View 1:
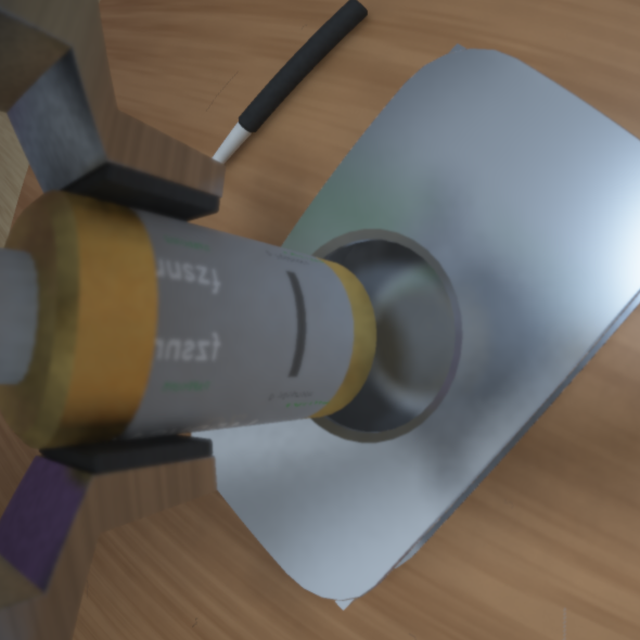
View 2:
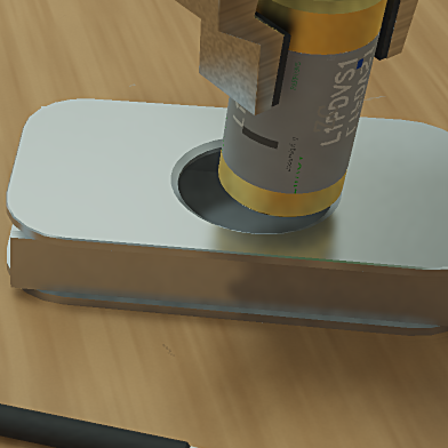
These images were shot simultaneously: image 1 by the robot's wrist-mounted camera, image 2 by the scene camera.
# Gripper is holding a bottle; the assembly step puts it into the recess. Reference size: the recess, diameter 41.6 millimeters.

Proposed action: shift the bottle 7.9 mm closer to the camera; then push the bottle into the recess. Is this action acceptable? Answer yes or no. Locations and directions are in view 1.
No. Tilt the bottle's rear end 4° closer to the camera, pivoting on its leading end. Then make that move, and slide it straight in.
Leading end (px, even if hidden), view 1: (317,338)
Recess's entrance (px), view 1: (360,335)
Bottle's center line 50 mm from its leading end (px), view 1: (105,323)
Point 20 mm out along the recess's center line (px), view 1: (305,332)
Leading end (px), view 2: (279,182)
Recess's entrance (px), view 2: (255,183)
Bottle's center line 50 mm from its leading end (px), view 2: (310,20)
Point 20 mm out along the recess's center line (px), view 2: (263,120)
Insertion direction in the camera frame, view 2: [0.03, 0.77, 0.63]
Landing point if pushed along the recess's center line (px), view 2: (277,196)
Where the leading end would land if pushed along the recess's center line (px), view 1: (329,339)
